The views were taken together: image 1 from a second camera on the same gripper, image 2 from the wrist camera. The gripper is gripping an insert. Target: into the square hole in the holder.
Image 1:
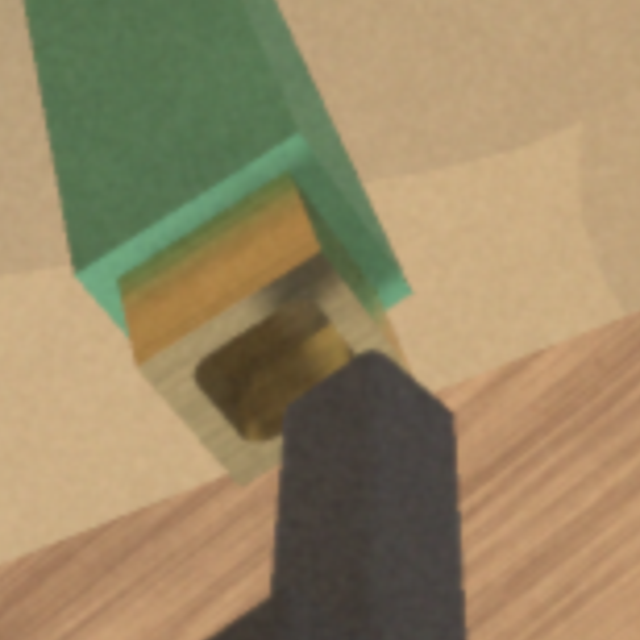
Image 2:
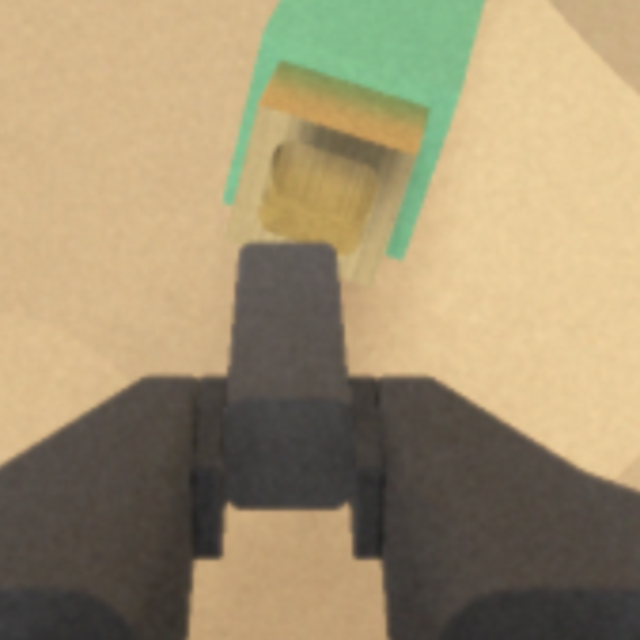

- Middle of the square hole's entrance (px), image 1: (279, 372)
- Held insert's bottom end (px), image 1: (369, 417)
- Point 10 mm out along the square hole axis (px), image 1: (313, 472)
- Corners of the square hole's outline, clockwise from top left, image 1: (183, 369), (307, 289), (372, 375), (253, 452)
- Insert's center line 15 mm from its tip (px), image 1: (367, 598)
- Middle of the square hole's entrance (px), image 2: (317, 199)
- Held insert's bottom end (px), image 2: (287, 288)
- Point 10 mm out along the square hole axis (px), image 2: (296, 253)
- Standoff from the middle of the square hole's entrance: 9 mm
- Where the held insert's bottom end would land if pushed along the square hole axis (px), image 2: (305, 242)
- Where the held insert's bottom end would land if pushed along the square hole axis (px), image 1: (337, 334)
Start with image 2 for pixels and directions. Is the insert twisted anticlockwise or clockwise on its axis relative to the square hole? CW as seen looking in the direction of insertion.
Anticlockwise
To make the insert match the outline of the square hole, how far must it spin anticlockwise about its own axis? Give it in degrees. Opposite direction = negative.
-15
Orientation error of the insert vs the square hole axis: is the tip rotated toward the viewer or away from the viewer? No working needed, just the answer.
Away
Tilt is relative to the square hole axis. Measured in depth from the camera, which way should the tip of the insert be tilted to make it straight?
Toward the camera
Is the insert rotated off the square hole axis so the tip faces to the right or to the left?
Left
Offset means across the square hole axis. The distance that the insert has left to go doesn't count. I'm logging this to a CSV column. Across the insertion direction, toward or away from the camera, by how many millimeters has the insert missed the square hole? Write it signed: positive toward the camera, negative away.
-5
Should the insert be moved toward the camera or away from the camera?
toward the camera
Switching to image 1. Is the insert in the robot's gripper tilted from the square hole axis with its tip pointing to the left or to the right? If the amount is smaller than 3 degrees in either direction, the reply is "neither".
Right
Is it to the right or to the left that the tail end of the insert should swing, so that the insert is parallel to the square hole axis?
Right
